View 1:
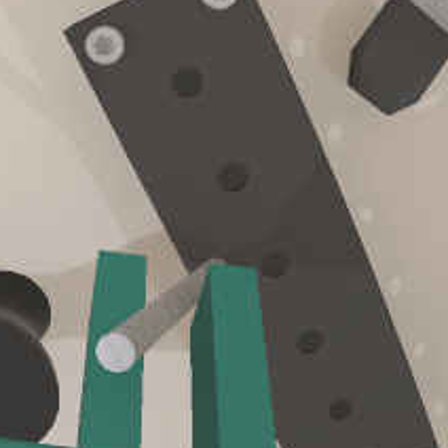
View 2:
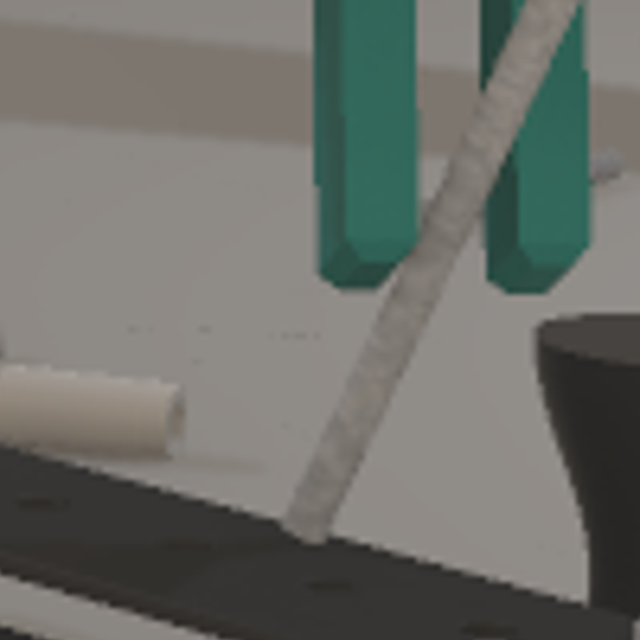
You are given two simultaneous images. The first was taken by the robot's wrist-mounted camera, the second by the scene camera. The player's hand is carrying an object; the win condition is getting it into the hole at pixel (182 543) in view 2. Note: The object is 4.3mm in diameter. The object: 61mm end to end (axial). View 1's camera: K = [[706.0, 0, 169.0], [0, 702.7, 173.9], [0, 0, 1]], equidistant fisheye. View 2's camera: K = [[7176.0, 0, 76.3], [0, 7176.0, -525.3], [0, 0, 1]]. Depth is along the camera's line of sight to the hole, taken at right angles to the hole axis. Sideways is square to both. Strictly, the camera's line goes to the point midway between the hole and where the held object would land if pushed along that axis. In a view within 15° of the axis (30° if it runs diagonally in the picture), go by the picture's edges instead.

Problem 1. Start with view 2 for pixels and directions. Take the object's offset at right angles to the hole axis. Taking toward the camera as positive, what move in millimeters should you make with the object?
3.7 mm
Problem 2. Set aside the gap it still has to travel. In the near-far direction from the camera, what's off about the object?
It's too far from the camera.
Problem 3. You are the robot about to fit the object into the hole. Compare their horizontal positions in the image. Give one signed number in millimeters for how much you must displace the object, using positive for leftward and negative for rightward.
+10.9 mm
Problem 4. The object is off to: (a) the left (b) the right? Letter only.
b
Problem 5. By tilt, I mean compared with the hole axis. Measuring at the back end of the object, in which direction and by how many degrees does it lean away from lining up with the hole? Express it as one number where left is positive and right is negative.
-21°
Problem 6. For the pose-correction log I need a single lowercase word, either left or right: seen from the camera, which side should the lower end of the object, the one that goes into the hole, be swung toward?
right
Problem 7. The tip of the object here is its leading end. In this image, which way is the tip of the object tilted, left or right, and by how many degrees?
Left, 21 degrees
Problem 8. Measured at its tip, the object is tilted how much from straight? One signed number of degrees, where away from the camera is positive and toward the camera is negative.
+8°
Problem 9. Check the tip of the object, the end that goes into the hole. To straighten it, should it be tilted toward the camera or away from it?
Toward the camera
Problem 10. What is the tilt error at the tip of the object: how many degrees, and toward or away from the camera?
8° away from the camera
